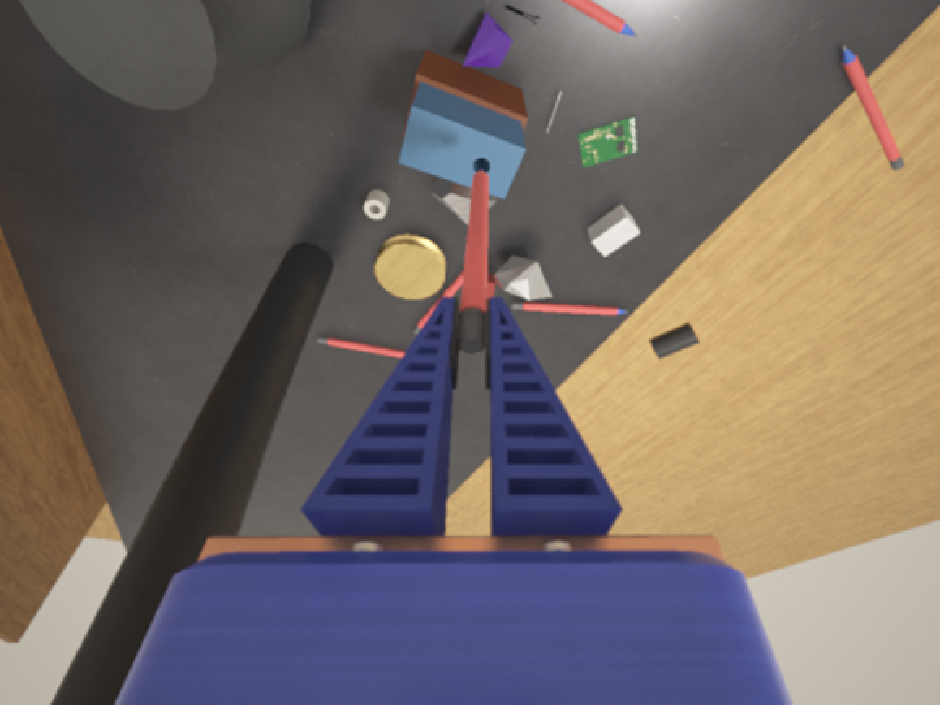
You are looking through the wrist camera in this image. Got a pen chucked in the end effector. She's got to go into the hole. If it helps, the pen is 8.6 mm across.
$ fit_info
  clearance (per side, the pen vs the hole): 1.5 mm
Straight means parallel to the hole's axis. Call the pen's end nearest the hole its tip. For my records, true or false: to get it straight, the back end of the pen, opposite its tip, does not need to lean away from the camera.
False
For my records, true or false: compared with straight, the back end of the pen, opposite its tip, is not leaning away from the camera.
True
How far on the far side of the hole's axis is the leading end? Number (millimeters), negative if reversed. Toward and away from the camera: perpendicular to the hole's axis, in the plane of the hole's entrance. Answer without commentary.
-17
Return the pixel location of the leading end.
(481, 169)
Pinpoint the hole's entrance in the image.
(481, 166)
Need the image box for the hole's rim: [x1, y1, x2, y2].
[472, 157, 490, 174]
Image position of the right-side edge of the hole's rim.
(490, 166)
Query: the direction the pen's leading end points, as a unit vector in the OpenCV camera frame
[0.01, -0.65, 0.76]
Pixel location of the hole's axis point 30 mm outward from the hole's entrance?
(481, 188)
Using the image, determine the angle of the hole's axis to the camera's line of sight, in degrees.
25
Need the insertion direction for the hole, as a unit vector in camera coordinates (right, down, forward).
[-0.01, -0.71, 0.70]
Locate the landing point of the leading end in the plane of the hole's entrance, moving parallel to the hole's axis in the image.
(481, 140)
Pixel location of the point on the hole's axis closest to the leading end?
(481, 196)
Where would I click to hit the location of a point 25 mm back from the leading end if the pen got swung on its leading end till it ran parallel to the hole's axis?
(480, 191)
